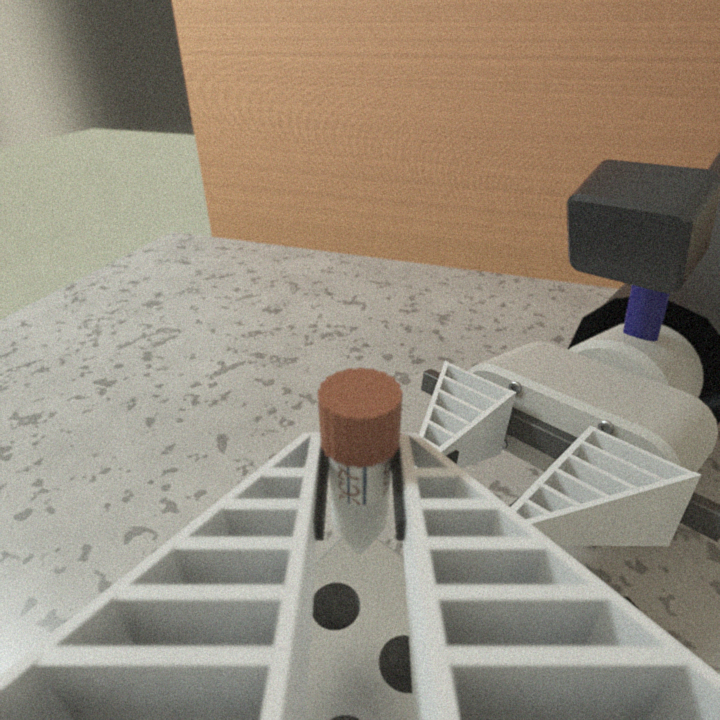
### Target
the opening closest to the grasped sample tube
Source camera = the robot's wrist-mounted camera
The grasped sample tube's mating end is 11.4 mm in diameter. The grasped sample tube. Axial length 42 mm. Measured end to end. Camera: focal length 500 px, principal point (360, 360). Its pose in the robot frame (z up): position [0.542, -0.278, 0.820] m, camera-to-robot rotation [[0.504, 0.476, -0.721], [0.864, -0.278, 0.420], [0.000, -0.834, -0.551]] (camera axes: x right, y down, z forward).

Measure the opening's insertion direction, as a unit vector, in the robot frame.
[0.00, 0.00, -1.00]
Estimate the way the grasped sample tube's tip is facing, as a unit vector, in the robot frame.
[0.00, 0.00, -1.00]
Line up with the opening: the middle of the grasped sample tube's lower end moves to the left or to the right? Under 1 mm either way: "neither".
left
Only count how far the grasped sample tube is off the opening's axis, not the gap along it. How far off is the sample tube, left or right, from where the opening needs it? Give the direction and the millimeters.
5.8 mm right
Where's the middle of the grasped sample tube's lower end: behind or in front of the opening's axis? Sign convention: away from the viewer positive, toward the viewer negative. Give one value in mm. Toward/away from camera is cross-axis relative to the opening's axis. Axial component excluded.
-0.3
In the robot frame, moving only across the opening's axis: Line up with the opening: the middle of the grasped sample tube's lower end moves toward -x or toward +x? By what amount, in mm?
-x, 3.0 mm
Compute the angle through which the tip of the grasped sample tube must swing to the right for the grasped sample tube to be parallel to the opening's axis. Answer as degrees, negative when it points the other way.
0
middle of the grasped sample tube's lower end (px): (360, 548)
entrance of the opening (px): (335, 605)
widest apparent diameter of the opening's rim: 51 px
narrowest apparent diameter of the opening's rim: 48 px
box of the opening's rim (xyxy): [310, 582, 360, 630]
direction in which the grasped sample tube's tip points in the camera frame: [0.00, 0.83, 0.55]
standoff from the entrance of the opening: 21.7 mm
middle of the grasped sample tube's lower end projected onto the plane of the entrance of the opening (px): (360, 605)
